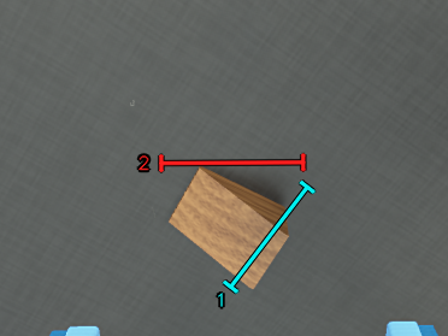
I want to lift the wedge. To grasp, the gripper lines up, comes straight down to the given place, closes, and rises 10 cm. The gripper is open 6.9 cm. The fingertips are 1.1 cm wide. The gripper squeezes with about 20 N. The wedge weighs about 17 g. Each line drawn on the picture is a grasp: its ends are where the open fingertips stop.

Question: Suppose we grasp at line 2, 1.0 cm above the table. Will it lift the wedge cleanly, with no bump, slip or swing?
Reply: No
